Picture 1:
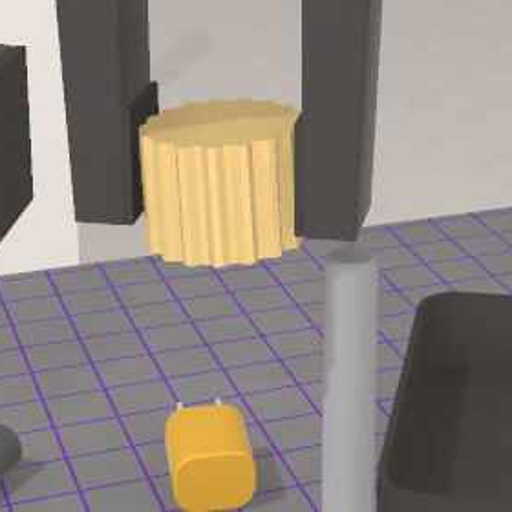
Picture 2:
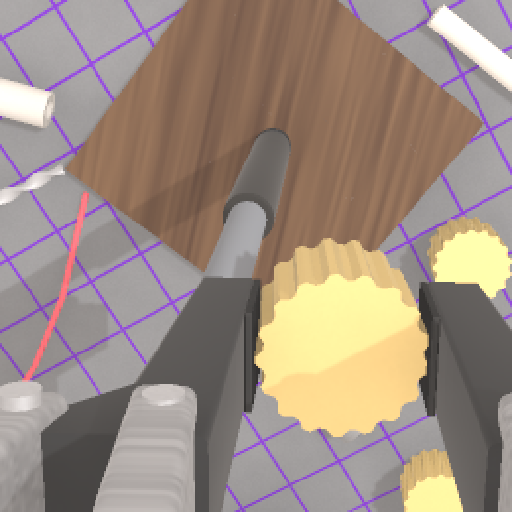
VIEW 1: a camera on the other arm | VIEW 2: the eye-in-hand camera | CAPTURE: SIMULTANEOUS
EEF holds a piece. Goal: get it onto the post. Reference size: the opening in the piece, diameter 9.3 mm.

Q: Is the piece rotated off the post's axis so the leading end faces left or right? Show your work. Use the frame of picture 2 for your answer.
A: Leading end at (335, 313)
10 mm back along its center line: (339, 334)
If it were straight, that would be at (335, 334)
The difference has a component of 3.5 px right
At about 6.16 px/mm, that's 3.5 / 6.16 = 0.6 mm
Its tail end leans asin(0.6 / 10) = 3° that way, so its leading end points left
Answer: left
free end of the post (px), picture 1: (351, 255)
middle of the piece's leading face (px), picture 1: (229, 235)
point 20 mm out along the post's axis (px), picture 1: (353, 139)
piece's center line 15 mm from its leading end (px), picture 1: (223, 149)
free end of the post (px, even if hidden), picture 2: (217, 307)
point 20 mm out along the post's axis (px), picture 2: (202, 351)
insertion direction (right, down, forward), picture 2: [0.01, -0.29, 0.96]
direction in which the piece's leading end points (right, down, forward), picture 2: [-0.05, -0.29, 0.96]
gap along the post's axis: 1.9 mm
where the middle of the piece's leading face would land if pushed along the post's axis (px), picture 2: (335, 309)
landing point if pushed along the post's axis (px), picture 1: (229, 246)
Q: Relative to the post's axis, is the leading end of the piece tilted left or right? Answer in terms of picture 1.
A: right
